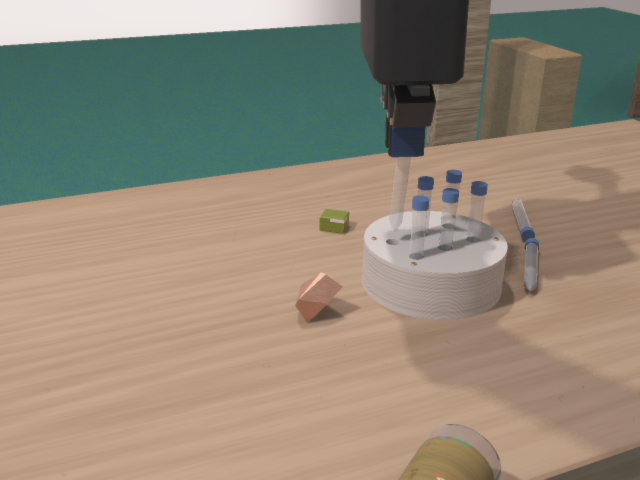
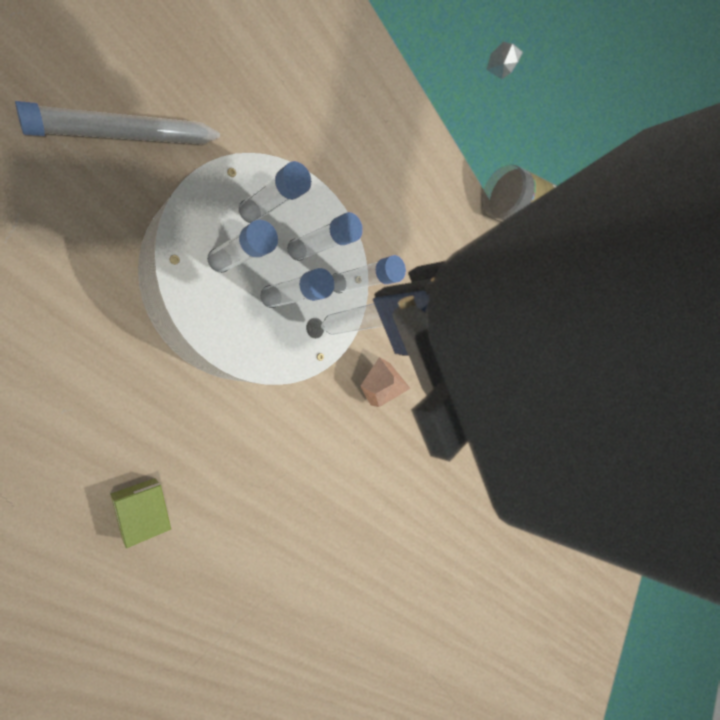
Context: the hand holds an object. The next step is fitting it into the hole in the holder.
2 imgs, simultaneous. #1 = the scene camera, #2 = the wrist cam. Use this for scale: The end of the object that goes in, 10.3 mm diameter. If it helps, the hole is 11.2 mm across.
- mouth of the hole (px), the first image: (392, 241)
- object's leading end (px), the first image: (394, 231)
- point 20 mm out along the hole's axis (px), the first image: (394, 218)
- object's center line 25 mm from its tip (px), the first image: (398, 201)
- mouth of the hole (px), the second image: (315, 328)
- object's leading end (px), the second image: (323, 326)
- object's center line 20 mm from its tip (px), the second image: (344, 322)
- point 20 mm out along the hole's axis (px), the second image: (336, 325)
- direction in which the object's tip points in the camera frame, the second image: [-0.56, 0.04, 0.83]
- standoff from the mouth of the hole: 9.1 mm
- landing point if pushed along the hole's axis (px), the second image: (314, 327)
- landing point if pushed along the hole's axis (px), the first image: (393, 241)

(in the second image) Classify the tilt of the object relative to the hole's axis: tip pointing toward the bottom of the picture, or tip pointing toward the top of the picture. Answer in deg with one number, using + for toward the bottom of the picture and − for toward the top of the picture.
3

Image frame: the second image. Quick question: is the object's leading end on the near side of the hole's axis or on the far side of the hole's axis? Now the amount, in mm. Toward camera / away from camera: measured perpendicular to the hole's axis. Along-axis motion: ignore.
0.7 mm to the near side

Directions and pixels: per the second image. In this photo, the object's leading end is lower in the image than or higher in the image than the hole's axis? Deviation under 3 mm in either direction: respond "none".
none

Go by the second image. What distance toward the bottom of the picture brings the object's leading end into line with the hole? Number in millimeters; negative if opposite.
0.4

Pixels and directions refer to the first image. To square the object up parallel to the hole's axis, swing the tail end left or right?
left

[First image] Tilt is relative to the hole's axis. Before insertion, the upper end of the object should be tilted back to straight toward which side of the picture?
Left

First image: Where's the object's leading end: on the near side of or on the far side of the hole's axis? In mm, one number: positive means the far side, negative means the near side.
0.6
